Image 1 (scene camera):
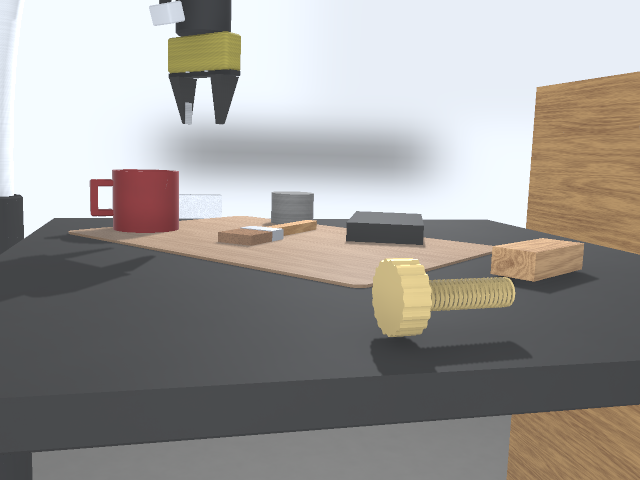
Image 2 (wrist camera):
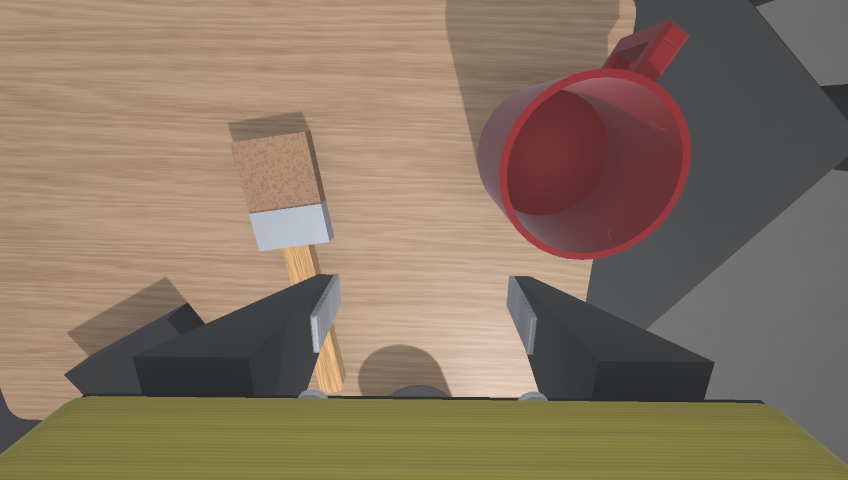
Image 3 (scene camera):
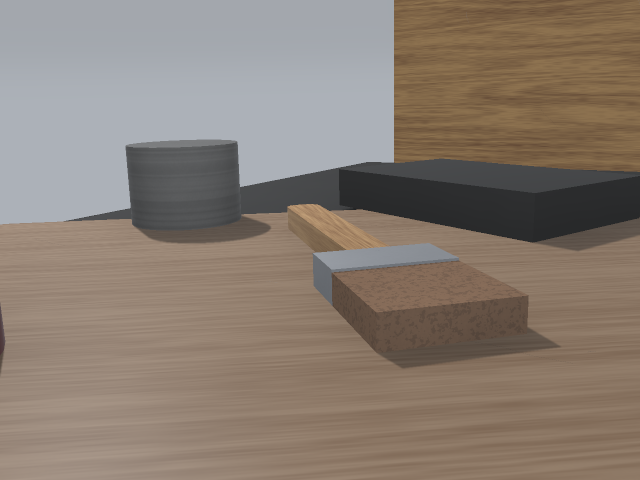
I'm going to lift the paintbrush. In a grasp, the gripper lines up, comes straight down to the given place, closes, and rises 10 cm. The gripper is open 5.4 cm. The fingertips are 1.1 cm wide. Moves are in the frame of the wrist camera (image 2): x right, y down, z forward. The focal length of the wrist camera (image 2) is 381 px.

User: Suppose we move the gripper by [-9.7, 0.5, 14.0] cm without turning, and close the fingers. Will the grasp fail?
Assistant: No.

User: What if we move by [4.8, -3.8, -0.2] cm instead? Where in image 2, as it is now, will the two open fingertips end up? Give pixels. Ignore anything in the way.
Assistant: [489, 170] and [659, 171]

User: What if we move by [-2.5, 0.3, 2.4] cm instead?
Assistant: [288, 289] and [428, 290]
